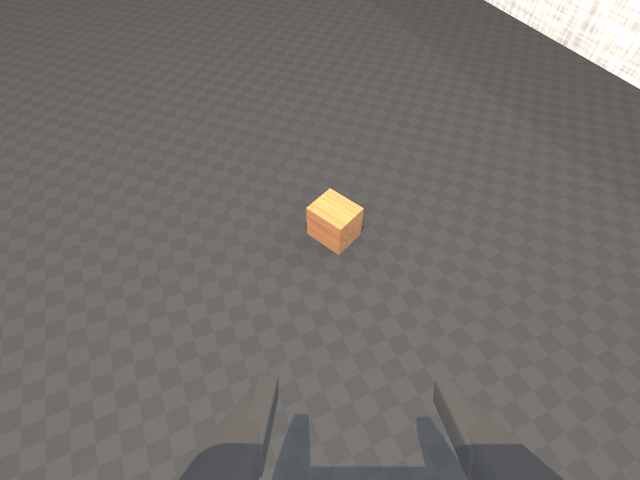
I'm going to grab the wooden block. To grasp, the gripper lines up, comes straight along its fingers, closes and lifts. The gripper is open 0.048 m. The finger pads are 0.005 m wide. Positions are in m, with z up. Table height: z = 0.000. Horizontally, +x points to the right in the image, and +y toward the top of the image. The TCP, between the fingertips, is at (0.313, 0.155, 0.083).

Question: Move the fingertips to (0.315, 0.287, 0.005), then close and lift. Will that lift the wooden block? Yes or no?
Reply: Yes
